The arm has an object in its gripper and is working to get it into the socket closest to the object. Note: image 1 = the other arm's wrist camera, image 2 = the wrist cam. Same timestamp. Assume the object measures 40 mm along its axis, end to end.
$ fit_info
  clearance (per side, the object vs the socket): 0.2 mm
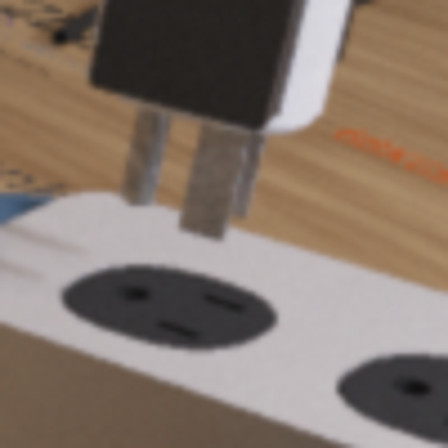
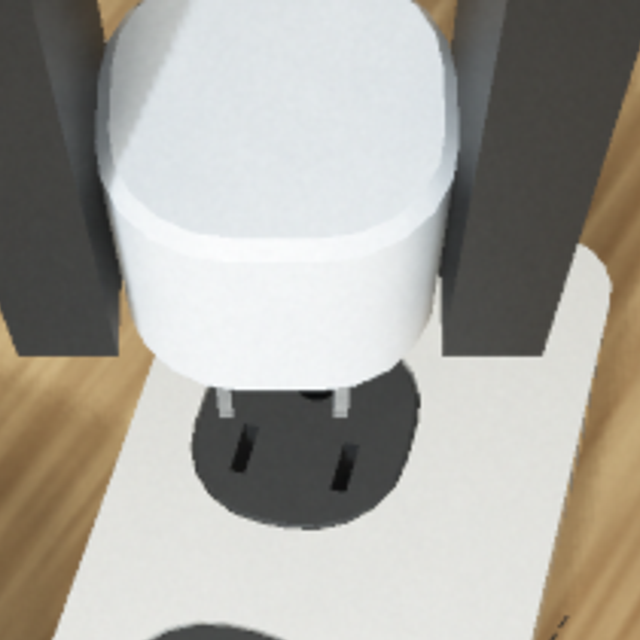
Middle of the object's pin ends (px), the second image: (284, 353)
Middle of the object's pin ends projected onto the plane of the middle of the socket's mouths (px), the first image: (165, 308)
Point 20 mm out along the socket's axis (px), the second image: (289, 318)
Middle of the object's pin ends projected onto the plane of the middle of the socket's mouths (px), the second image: (295, 422)
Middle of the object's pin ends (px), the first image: (176, 213)
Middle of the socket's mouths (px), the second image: (305, 422)
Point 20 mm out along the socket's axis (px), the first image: (184, 169)

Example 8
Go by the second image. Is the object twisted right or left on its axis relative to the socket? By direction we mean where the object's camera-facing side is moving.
Right

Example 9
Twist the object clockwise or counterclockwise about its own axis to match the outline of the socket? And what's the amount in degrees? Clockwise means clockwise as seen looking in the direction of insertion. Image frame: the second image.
Clockwise, 14.9°
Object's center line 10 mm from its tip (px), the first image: (192, 143)
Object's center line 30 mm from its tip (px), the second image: (279, 174)

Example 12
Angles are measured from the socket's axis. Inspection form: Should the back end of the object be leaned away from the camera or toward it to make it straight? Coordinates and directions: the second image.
The back end should be leaned 5.4° away from the camera.

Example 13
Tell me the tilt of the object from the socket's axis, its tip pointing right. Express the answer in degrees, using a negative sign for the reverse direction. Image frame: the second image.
-4.3

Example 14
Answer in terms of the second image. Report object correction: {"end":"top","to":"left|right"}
{"end":"top","to":"left"}
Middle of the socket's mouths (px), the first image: (168, 305)

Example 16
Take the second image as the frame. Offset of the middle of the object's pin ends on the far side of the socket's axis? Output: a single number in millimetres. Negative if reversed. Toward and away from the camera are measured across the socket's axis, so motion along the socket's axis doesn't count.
0
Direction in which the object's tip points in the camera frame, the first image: [-0.18, 0.92, 0.35]
